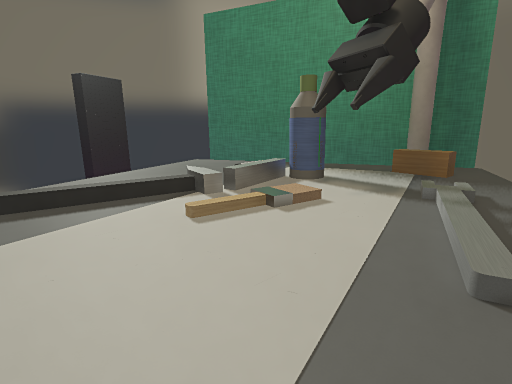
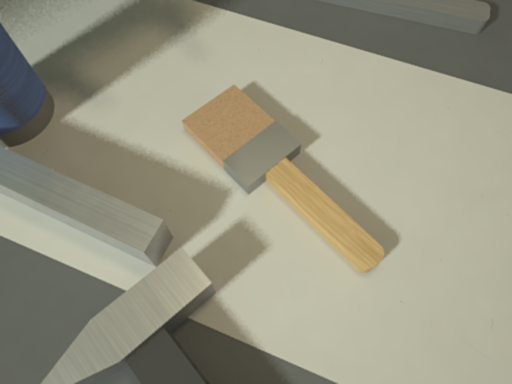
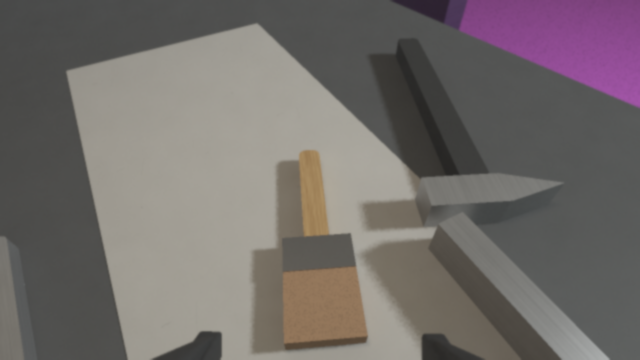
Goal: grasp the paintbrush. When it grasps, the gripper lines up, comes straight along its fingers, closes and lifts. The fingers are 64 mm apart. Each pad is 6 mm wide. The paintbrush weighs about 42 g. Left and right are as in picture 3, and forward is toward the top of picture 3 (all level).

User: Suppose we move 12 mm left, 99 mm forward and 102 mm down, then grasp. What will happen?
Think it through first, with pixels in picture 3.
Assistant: Open fingertips: (259, 247) and (348, 247)
Their height above the table: 5 mm
Way in: a finger hits the paintbrush at (355, 259).
Answer: A finger hits the paintbrush on the way in.
